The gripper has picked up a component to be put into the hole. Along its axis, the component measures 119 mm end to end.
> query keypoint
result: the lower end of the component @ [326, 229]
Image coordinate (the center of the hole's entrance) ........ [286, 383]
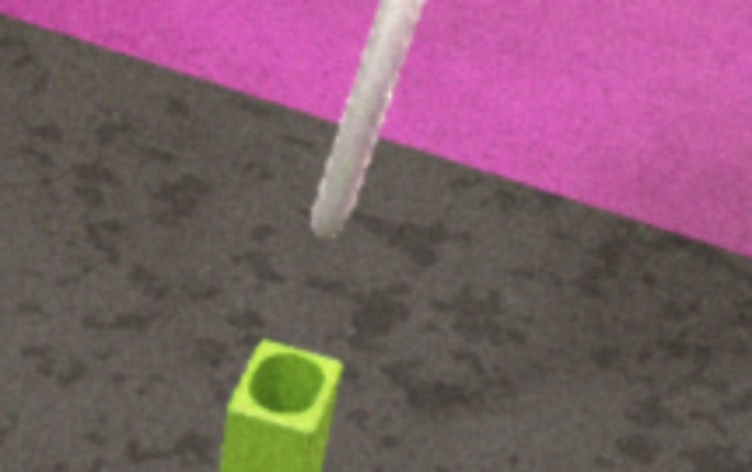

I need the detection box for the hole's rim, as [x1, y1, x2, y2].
[248, 352, 324, 414]
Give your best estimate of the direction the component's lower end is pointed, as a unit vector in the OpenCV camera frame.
[-0.20, 0.74, 0.64]
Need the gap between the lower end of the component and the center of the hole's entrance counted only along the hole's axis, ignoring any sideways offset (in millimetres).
3 mm
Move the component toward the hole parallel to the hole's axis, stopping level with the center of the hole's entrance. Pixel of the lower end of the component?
[323, 244]
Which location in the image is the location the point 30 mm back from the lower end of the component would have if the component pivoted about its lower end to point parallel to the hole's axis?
[358, 48]
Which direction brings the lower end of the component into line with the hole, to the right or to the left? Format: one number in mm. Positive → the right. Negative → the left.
-2
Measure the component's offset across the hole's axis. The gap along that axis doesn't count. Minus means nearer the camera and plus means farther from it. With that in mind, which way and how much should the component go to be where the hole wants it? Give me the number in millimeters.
-33 mm
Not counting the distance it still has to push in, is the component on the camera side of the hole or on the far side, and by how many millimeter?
On the far side, 33 mm.
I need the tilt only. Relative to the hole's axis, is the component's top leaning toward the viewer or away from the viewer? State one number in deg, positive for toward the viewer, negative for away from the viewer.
-3
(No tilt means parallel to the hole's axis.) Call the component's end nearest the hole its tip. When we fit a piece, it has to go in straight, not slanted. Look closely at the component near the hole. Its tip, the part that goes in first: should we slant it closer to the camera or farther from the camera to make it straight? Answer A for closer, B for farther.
B
